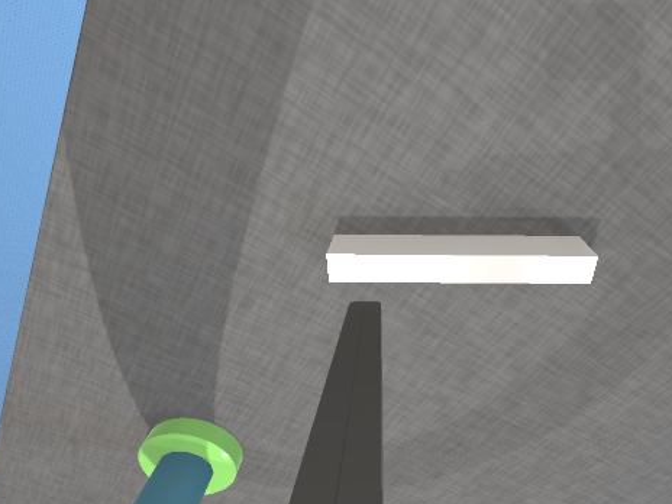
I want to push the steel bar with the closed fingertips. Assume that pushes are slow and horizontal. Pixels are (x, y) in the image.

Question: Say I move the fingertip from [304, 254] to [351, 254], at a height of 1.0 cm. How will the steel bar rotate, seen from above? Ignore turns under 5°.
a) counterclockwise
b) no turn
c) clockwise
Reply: b
